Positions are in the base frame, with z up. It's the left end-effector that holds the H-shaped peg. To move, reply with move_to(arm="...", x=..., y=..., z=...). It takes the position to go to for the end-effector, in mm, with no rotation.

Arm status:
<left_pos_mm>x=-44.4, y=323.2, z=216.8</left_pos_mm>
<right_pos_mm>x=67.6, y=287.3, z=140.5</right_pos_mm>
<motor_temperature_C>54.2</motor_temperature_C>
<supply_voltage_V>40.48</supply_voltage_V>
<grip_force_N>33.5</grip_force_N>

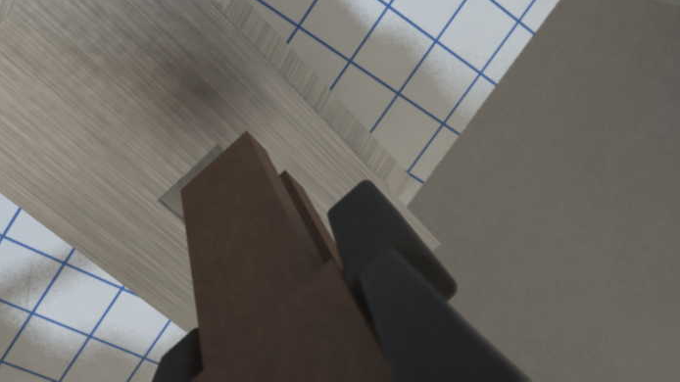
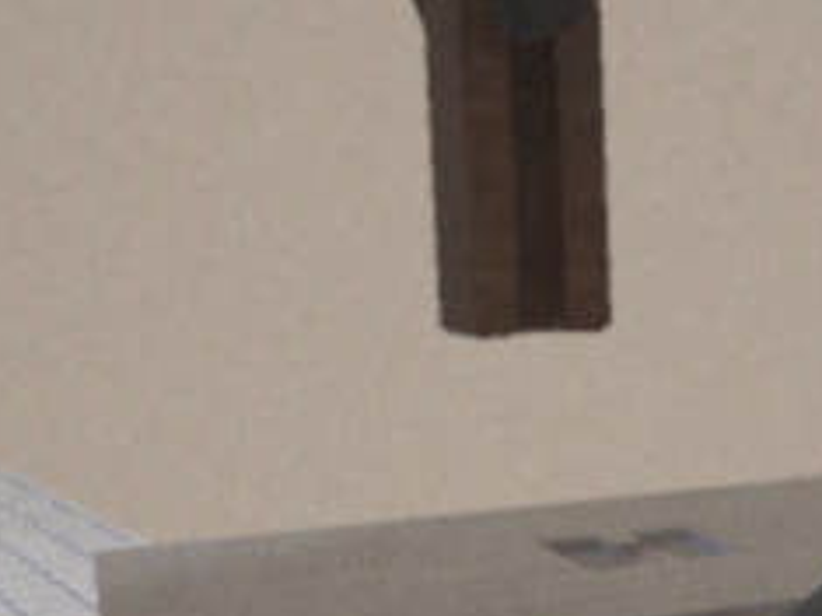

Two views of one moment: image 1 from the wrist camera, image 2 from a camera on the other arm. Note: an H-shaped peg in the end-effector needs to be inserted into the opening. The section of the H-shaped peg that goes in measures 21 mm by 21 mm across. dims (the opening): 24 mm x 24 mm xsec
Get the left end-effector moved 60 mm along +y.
move_to(arm="left", x=-44.4, y=383.2, z=216.8)

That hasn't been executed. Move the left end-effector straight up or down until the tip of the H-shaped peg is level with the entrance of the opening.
move_to(arm="left", x=-44.4, y=323.2, z=185.3)
